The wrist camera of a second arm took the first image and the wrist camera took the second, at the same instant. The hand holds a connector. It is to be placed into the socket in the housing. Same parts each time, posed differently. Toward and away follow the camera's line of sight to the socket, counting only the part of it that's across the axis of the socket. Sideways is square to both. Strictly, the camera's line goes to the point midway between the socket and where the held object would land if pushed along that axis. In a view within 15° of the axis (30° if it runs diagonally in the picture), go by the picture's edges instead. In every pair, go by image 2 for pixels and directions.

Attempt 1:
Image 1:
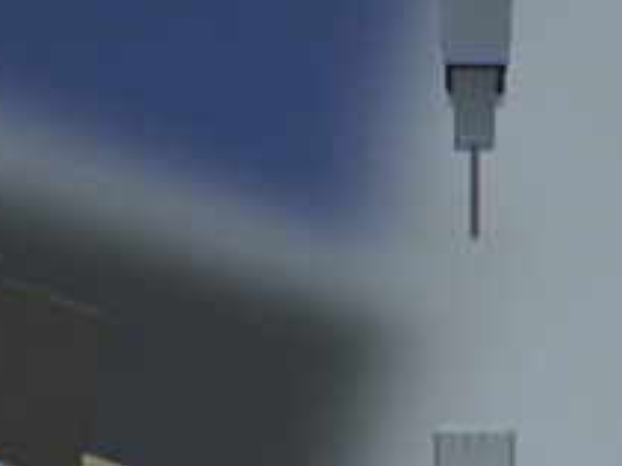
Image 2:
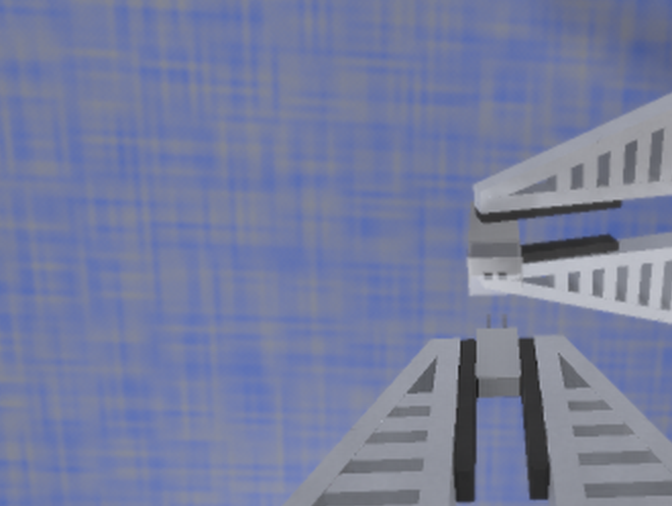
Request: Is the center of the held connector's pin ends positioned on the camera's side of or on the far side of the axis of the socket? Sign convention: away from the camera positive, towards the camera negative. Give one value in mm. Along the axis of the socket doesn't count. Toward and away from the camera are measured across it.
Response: 0.0
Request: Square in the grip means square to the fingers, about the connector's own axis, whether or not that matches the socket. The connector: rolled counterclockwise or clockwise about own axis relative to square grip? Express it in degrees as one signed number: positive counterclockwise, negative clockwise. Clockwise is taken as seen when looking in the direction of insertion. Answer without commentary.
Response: 0.0
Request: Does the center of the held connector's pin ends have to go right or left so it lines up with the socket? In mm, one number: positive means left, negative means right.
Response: 0.0
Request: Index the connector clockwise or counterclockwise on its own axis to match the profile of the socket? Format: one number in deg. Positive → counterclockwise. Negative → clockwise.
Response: 0.0
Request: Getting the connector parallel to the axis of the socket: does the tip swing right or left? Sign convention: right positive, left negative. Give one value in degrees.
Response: 0.0

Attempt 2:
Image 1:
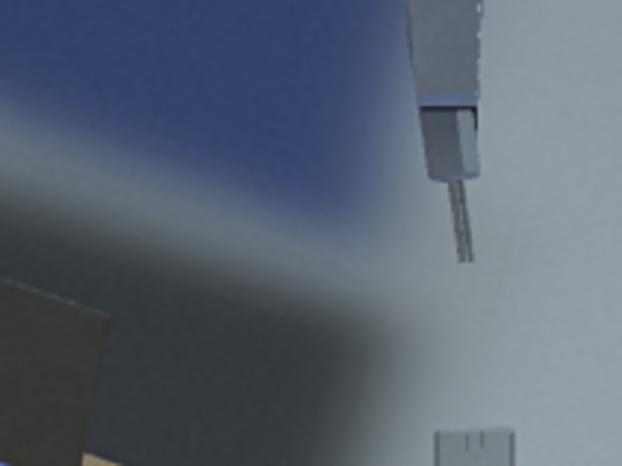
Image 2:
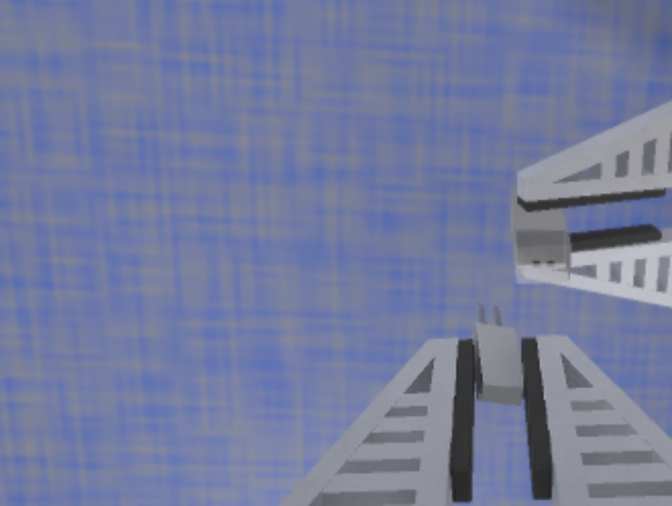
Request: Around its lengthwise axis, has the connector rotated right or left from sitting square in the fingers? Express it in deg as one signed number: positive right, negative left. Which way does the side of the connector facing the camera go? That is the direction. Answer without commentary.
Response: +15.8
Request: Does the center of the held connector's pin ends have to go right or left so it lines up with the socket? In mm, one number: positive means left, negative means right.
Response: -9.9
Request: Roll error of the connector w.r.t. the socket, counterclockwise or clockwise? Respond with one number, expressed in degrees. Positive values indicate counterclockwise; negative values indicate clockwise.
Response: -15.5
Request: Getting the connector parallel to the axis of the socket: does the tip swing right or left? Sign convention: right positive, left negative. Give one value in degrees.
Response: +3.7

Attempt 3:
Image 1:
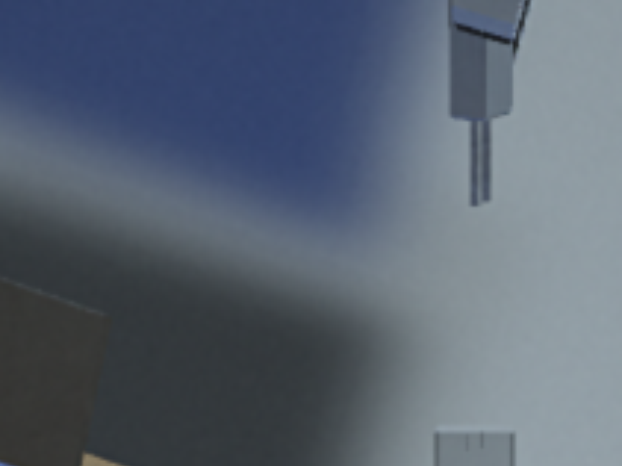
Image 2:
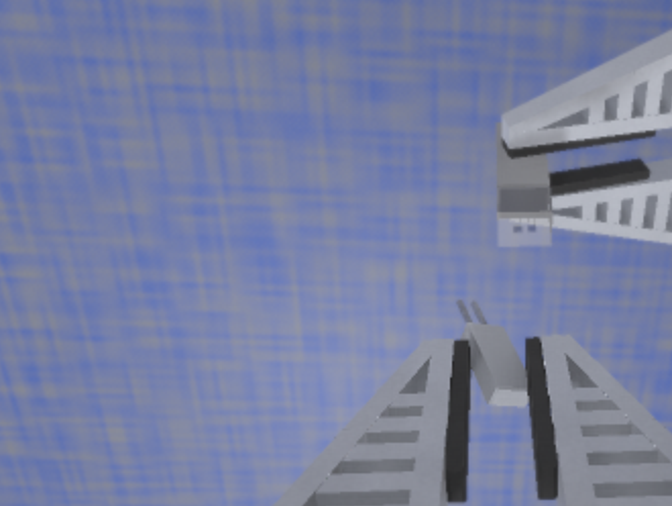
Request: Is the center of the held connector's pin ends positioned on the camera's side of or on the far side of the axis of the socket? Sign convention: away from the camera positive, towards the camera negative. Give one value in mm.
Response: -0.5
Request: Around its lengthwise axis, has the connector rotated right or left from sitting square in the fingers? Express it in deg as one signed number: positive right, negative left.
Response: +24.2
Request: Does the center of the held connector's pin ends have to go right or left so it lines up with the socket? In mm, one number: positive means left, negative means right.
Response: -9.9
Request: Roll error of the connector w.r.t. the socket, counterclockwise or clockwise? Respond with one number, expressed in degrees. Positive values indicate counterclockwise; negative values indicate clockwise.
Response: -24.3
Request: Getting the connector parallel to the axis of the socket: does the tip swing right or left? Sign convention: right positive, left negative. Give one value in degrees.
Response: +18.2

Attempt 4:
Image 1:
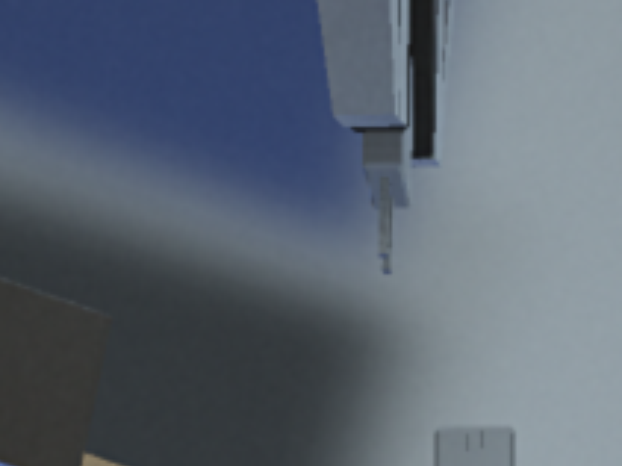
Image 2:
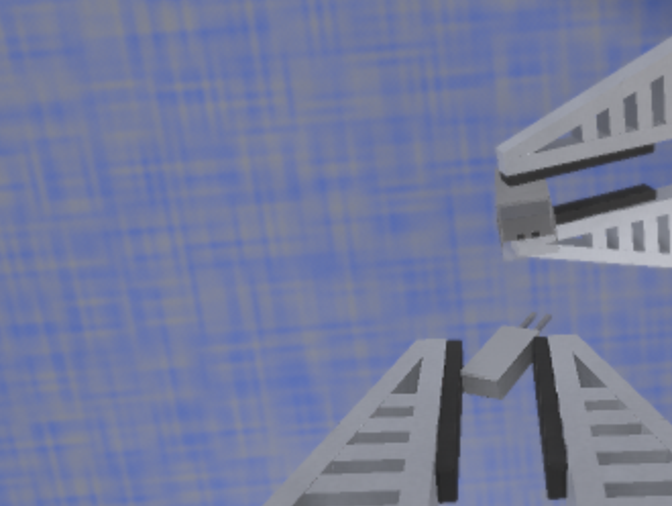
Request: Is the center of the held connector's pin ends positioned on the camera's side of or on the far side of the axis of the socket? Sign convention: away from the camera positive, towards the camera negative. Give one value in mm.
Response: +7.9
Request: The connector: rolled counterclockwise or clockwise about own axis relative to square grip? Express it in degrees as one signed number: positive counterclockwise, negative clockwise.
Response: +4.9
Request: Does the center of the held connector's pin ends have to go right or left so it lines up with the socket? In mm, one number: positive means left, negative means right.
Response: +0.2
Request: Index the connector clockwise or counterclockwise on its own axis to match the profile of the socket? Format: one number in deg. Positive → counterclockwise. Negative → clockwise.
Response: +3.5
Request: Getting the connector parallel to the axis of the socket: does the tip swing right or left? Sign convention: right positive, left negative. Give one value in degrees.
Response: -26.9

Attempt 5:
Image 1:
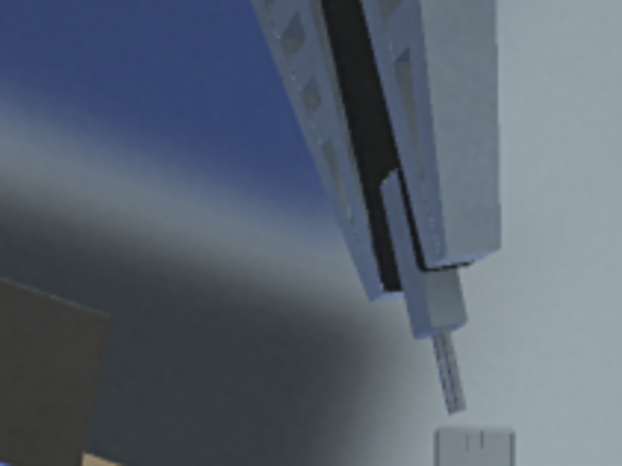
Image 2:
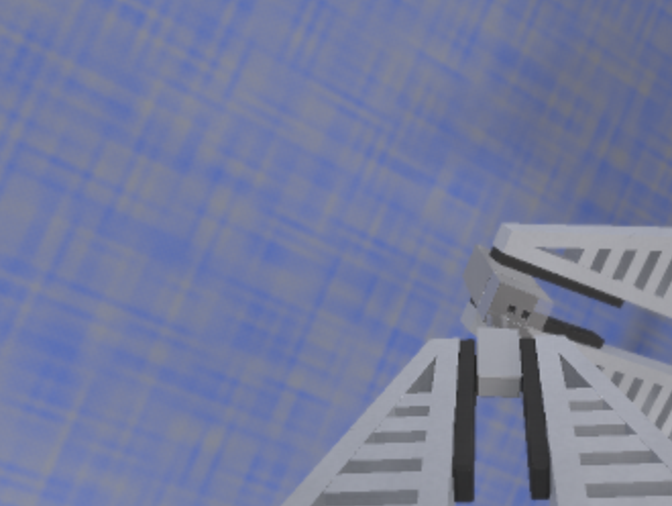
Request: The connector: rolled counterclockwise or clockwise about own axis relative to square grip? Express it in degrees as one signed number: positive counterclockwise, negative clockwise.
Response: -5.4
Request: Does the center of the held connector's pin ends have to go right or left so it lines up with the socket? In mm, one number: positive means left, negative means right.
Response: -3.4
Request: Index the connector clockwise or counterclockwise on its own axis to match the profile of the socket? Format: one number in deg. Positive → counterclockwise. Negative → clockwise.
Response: -20.7
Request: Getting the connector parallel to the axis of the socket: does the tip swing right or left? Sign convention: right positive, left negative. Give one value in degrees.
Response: -11.4
